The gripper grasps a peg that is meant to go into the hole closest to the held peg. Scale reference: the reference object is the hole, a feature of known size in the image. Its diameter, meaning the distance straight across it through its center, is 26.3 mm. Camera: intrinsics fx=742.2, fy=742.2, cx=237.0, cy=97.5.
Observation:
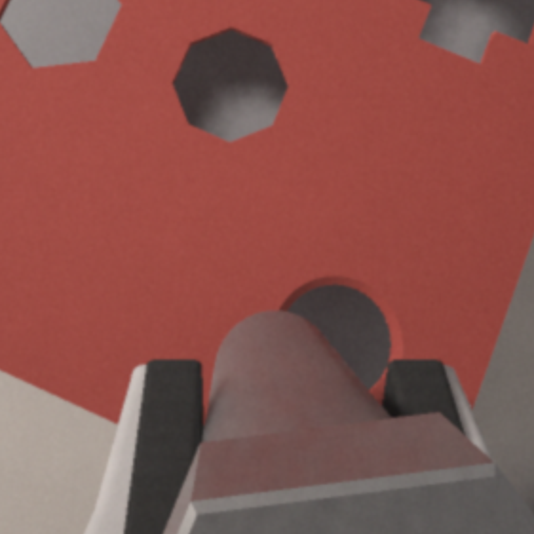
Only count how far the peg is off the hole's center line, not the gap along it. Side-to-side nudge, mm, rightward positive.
15 mm

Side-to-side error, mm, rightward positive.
-15 mm

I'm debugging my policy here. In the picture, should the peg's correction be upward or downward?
Upward

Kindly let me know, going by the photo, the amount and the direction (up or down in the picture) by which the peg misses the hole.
Down, 2 mm

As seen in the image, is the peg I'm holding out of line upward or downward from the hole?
downward
